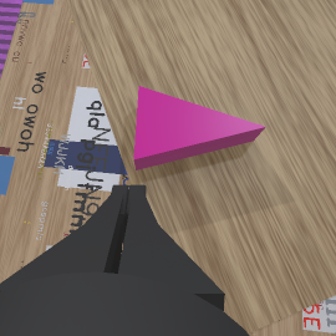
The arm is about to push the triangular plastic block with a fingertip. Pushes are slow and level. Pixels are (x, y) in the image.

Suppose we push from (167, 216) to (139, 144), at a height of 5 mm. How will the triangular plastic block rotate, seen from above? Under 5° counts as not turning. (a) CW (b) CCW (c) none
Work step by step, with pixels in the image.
In the image, it goes mostly up.
The center of mass is at (177, 130). Projected to the push's height, it's at (176, 135).
The push's line passes left of the center of mass.
Pushing up, left of the center of mass, turns it clockwise.
Answer: a
